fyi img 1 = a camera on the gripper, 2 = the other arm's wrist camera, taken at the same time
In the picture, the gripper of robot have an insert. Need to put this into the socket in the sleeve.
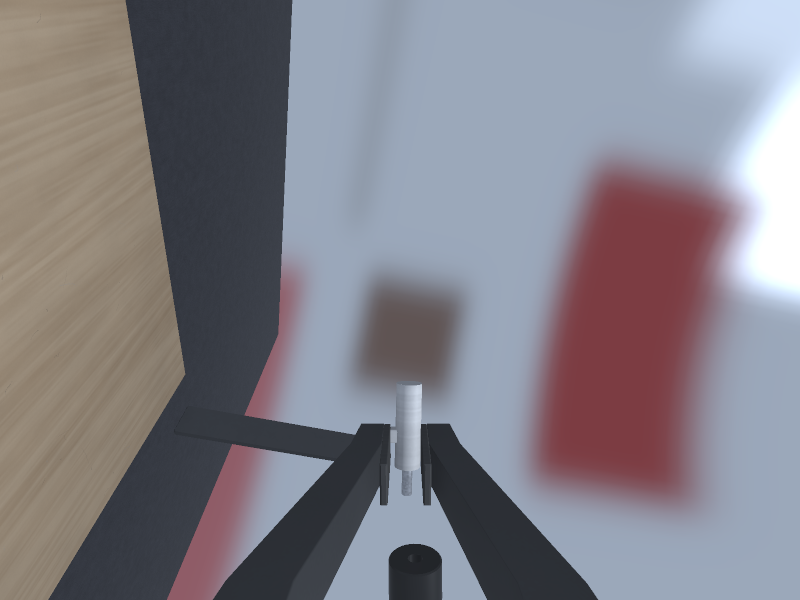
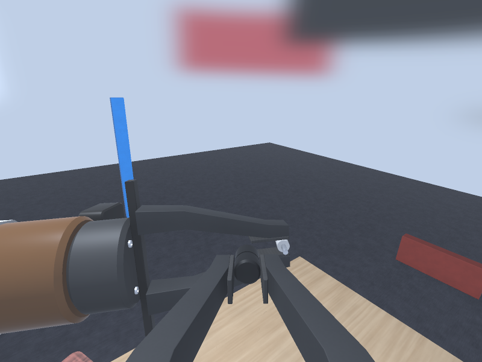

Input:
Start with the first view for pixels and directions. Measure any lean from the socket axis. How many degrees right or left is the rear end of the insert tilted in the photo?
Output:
1.8° right.

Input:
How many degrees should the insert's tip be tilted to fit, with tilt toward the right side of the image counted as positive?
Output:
1.8°

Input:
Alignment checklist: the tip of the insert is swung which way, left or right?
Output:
left

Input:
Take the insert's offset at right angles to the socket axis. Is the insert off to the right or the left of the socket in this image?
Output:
The left

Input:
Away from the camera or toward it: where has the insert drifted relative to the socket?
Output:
Away from it

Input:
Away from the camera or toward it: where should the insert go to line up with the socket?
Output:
Toward it
